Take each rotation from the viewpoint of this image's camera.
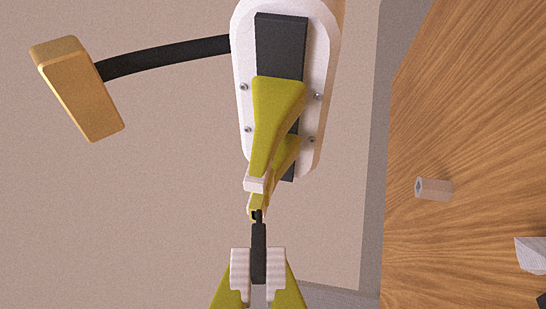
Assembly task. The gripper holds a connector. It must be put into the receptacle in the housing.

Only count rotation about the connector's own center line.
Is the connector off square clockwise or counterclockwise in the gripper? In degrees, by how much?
0.0°
